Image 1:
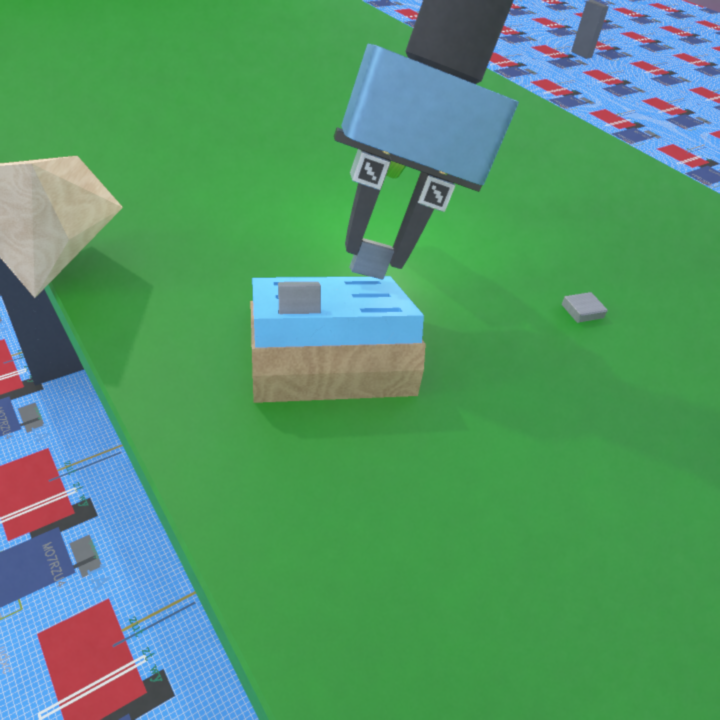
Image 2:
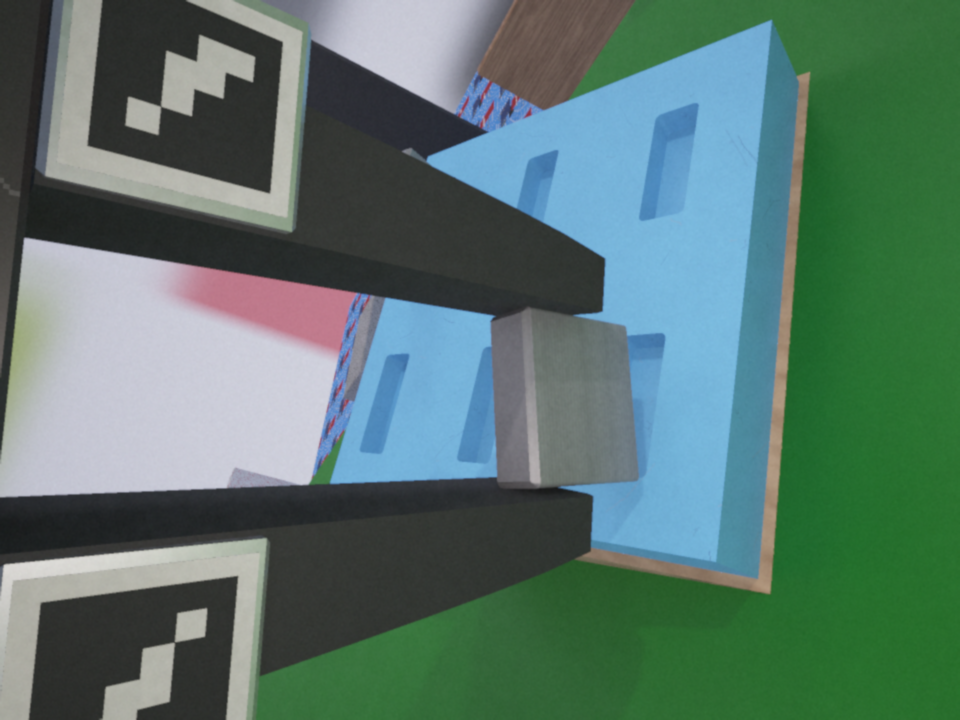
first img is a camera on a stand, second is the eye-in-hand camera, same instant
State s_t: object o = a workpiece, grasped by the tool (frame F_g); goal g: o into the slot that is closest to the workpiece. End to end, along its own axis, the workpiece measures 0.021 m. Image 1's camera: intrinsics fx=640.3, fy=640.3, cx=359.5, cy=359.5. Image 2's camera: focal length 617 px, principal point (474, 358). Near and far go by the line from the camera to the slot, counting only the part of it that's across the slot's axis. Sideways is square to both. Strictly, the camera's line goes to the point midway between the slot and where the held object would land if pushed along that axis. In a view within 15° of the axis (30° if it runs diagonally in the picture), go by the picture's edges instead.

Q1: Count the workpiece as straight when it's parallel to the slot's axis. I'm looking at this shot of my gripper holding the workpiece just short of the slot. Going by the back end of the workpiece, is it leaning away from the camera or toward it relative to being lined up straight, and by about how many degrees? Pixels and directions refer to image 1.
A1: Toward the camera, 4°
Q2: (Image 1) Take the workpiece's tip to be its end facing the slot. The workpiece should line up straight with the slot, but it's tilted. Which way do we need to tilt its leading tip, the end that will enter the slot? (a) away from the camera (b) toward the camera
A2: b
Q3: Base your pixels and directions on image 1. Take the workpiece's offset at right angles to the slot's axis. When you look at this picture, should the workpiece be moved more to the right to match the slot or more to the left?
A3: left
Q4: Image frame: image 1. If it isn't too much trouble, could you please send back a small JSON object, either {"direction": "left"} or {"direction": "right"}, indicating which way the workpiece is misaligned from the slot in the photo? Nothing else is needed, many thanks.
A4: {"direction": "right"}
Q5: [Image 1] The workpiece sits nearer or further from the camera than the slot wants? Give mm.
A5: Further, 0.8 mm.
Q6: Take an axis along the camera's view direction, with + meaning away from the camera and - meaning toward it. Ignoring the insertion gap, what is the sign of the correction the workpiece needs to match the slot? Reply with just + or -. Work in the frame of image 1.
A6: -
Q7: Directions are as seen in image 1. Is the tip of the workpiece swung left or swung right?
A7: It's swung left.
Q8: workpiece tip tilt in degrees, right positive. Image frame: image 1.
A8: -18
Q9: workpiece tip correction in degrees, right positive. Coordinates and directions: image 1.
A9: 18
